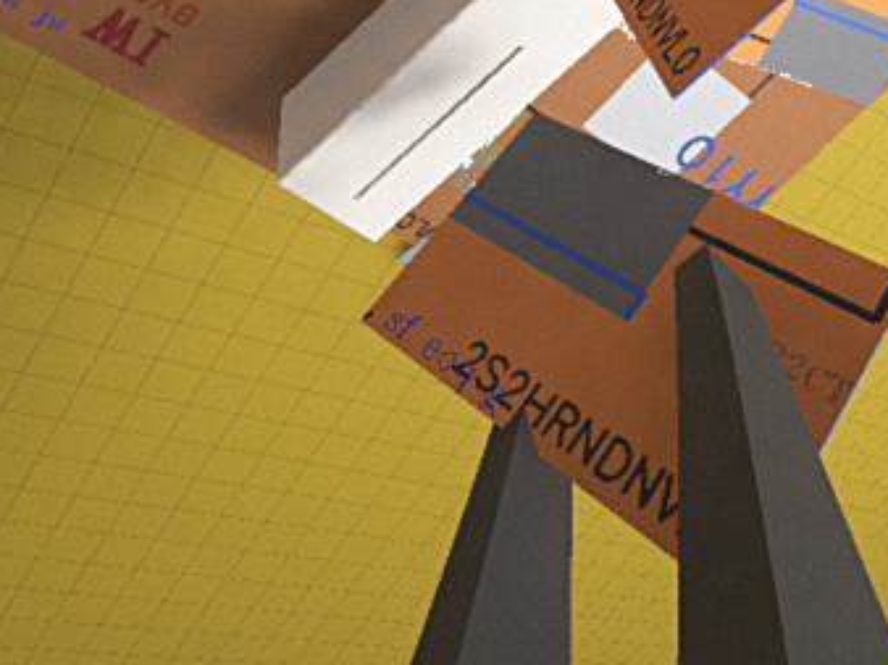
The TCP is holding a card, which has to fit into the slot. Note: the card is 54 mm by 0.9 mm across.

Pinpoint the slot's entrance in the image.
(436, 124)

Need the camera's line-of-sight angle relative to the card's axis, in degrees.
48

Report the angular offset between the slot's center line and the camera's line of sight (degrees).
35

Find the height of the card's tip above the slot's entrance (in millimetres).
31.2

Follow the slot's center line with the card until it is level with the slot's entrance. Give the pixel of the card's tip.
(437, 123)

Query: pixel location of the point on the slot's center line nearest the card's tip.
(453, 210)

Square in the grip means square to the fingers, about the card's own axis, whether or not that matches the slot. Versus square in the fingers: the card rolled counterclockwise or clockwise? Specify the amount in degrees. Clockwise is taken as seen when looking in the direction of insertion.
21° clockwise

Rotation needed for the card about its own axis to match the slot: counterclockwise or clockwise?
Counterclockwise

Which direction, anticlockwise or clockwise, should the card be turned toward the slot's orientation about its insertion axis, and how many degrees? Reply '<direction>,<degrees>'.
anticlockwise,15

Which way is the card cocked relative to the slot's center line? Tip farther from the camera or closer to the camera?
Farther

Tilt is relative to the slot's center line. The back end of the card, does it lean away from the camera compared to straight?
No

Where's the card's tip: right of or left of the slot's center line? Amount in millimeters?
0.1 mm right

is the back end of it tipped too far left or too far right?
right
